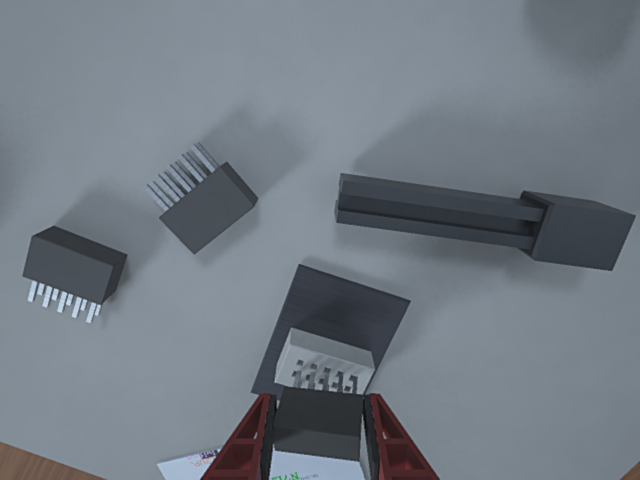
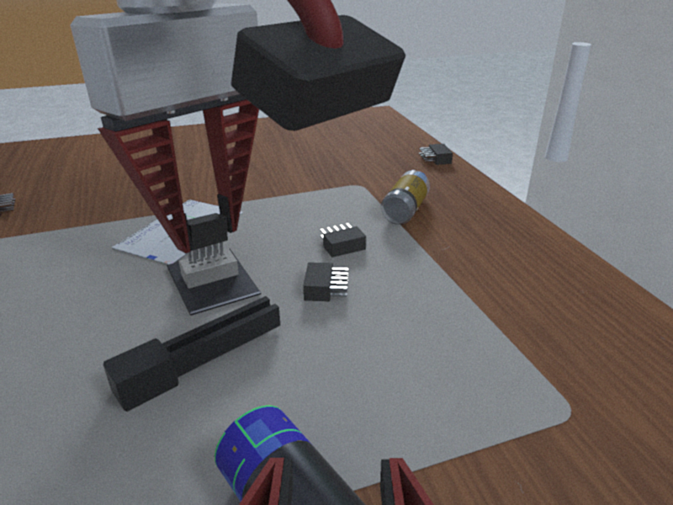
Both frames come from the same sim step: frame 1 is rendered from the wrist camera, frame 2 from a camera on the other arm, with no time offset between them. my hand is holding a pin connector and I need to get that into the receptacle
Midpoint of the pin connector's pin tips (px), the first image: (327, 380)
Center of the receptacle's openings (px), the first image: (324, 376)
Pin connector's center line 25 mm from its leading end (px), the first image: (316, 440)
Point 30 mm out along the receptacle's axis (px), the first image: (327, 444)
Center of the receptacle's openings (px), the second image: (207, 260)
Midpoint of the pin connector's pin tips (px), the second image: (206, 257)
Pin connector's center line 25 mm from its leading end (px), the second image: (204, 220)
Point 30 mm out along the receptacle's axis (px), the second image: (201, 218)
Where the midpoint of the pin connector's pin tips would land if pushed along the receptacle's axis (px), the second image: (206, 260)
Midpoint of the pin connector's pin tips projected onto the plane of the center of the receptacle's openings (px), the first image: (327, 376)

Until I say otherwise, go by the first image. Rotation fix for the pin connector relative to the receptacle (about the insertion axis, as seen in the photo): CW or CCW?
CW

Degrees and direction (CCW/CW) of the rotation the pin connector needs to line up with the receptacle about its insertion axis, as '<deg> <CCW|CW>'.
20 CW

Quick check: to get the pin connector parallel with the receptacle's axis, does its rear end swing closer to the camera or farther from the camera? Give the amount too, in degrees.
Closer, 4 degrees

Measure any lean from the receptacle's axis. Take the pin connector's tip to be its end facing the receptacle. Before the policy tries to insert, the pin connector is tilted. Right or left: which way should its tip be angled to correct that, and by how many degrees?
Left, 10 degrees

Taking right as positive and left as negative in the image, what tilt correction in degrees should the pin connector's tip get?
-10°

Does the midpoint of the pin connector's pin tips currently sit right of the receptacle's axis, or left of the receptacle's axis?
Right

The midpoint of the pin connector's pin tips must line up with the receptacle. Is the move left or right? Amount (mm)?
Left, 0.9 mm
